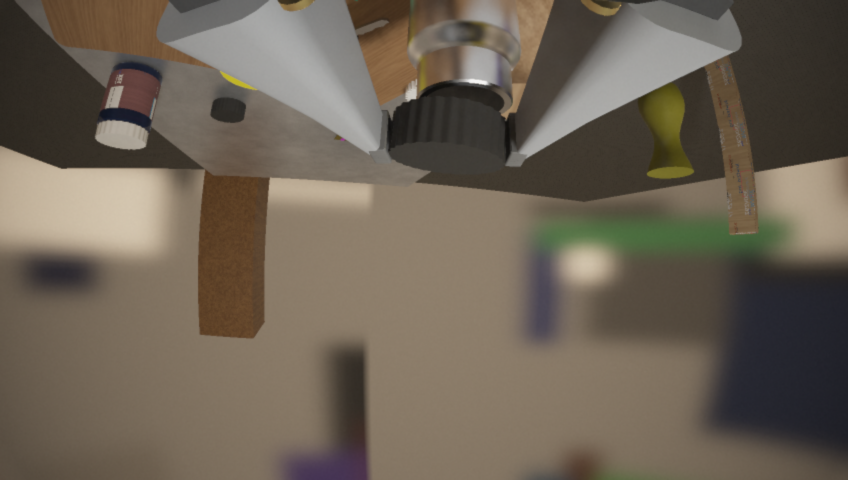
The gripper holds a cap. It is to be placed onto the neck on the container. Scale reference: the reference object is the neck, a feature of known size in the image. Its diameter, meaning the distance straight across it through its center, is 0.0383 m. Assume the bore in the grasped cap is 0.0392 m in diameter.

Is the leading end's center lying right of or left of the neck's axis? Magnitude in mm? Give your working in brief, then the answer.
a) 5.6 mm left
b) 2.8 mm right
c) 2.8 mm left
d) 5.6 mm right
Leading end at (450, 120), neck at (464, 103)
Gap along the axis ≈ 8.5 mm
Pushed straight on, it lands at (450, 100)
Its miss has a component of 14.3 px left
Scale that way ≈ 2.56 px/mm
Offset = 14.3 / 2.56 = 5.6 mm
Final answer: a
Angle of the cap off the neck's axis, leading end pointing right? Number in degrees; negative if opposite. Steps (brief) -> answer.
Leading end at (450, 120)
10 mm back along its center line: (447, 145)
If it were straight, that would be at (449, 145)
The difference has a component of 2.1 px left
At about 2.69 px/mm, that's 2.1 / 2.69 = 0.8 mm
Its back end leans asin(0.8 / 10) = 5° that way, so its leading end points right
Final answer: 5
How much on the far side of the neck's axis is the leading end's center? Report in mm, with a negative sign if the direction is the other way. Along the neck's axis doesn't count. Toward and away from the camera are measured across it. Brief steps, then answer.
Leading end at (450, 120), neck at (464, 103)
Gap along the axis ≈ 8.5 mm
Pushed straight on, it lands at (450, 100)
Its miss has a component of 3.0 px closer to the camera
Scale that way ≈ 1.07 px/mm
Offset = 3.0 / 1.07 = 2.8 mm
Final answer: -2.8
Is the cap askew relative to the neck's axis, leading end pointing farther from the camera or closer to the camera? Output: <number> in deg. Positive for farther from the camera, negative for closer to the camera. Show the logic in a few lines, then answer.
If it were straight, the cap would be seen about 68° from end-on
It's seen about 68° from end-on
Its back end leans 68 - 68 = 0°
Final answer: 0
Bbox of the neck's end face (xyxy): [418, 82, 511, 121]
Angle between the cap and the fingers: 94°
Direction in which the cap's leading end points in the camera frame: [0.11, -0.99, 0.05]
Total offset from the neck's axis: 6.2 mm
